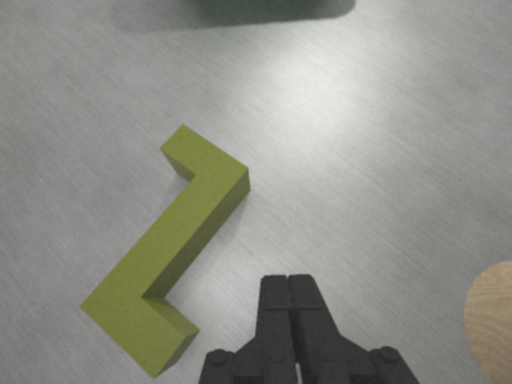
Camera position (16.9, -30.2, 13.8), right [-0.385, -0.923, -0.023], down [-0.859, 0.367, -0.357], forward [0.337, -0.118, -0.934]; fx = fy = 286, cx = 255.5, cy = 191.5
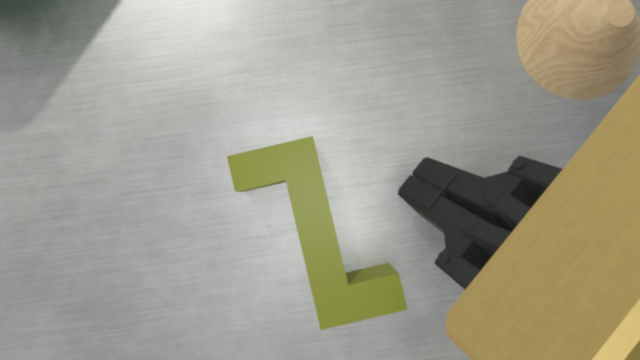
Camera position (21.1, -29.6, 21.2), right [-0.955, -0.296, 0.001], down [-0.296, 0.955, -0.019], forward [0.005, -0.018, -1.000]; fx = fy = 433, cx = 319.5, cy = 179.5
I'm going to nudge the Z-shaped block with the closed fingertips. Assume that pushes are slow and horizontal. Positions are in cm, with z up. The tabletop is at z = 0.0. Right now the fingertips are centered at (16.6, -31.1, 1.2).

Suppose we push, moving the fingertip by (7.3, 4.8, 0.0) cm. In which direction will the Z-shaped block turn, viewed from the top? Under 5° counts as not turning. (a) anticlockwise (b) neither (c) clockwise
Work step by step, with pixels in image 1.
The push goes from (287, 299) to (131, 189).
In image 1, it goes mostly left.
The center of mass is at (179, 238).
The push's line passes above the center of mass.
Pushing left, above the center of mass, turns it counterclockwise.
Answer: a
